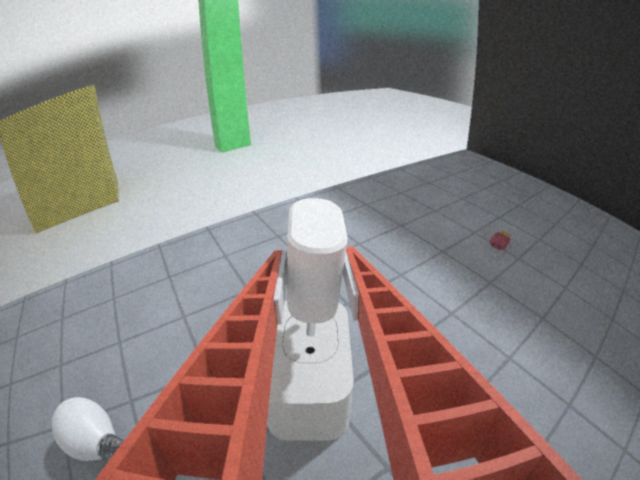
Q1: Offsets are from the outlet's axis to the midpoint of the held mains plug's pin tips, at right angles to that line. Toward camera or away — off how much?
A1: 2.8 mm away from the camera.
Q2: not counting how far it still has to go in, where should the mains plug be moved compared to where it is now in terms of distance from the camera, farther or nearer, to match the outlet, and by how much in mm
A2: nearer, 2.8 mm
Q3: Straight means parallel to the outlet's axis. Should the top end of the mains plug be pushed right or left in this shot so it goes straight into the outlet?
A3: Left.
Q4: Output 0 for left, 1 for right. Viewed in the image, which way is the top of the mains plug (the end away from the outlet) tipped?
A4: 1
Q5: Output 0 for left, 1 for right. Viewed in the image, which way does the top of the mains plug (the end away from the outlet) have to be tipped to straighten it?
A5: 0
